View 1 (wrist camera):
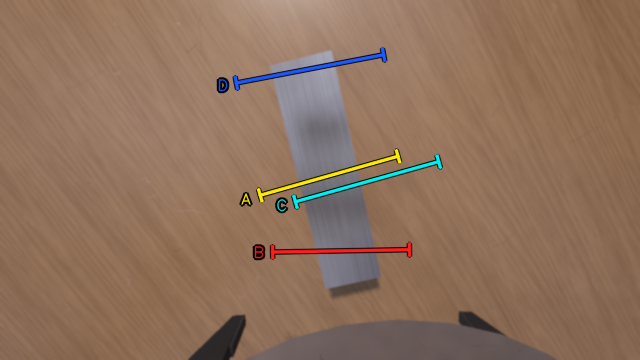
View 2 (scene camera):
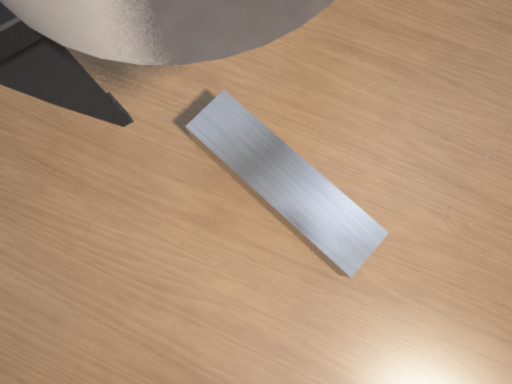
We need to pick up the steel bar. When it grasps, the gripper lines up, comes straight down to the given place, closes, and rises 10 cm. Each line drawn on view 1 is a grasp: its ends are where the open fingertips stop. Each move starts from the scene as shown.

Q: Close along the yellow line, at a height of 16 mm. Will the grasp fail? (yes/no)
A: no

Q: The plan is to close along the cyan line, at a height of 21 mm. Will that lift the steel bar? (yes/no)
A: yes
